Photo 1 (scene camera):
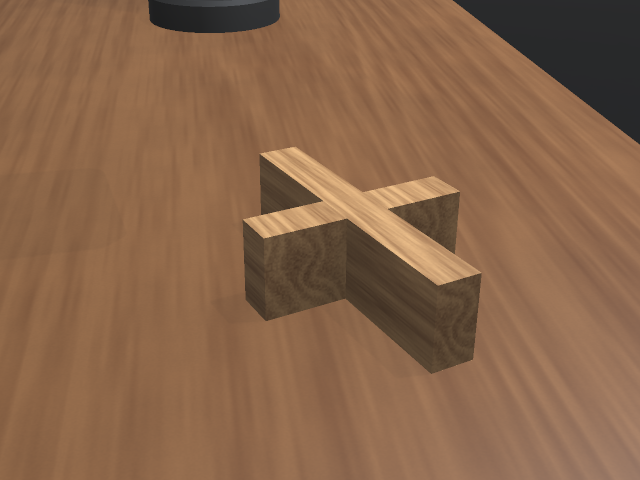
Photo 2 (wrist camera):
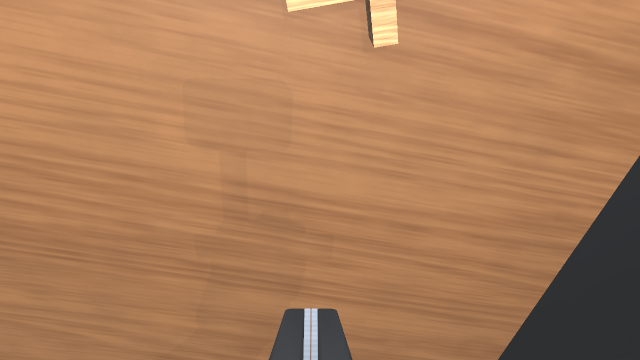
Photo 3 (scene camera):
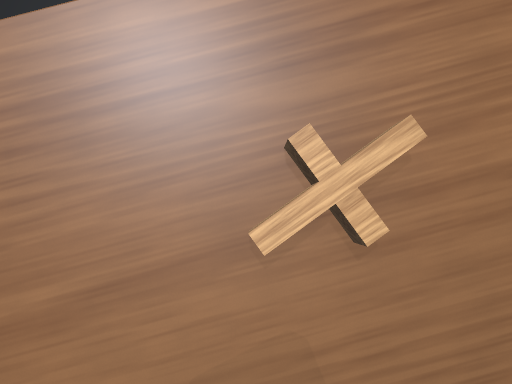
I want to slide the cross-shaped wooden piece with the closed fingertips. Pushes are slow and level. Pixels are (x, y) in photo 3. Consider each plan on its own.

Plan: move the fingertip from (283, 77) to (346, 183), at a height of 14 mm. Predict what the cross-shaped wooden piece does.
It slides, and turns clockwise by about 10° (seen from above).

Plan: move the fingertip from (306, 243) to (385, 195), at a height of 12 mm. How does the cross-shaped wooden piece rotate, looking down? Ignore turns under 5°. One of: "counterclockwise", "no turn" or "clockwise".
counterclockwise

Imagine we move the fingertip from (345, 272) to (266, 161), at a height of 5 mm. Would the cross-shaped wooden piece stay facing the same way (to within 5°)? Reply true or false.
false

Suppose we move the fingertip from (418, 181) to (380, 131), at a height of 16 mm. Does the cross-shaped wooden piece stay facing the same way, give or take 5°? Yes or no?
No

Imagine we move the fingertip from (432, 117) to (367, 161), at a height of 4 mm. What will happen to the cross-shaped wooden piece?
It slides along with almost no turn.

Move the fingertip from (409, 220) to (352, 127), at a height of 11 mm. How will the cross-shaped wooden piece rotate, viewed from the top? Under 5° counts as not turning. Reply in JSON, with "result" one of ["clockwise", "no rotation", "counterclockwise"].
{"result": "counterclockwise"}

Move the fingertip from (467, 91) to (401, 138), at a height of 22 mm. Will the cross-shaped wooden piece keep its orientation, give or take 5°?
Yes
